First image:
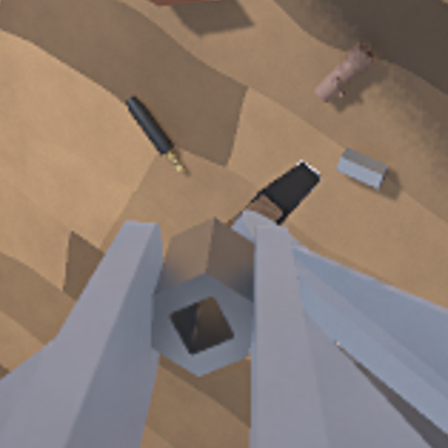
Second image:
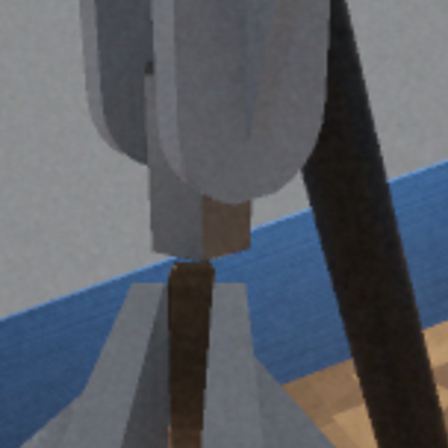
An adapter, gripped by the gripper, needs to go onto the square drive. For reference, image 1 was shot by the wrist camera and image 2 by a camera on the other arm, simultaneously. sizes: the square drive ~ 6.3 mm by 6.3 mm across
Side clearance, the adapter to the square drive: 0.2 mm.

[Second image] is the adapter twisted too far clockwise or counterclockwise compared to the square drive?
clockwise
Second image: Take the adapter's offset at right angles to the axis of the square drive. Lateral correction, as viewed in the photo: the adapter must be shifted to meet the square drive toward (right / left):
Left
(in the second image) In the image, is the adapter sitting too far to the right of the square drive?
Yes
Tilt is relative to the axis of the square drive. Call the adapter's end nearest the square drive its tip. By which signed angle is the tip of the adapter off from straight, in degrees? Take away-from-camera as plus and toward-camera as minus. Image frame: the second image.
+13°
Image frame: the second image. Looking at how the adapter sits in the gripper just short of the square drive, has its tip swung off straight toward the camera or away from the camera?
Its tip has swung 13° away from the camera.
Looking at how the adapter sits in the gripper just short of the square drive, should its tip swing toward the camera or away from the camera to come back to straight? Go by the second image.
Its tip should swing 13° toward the camera.
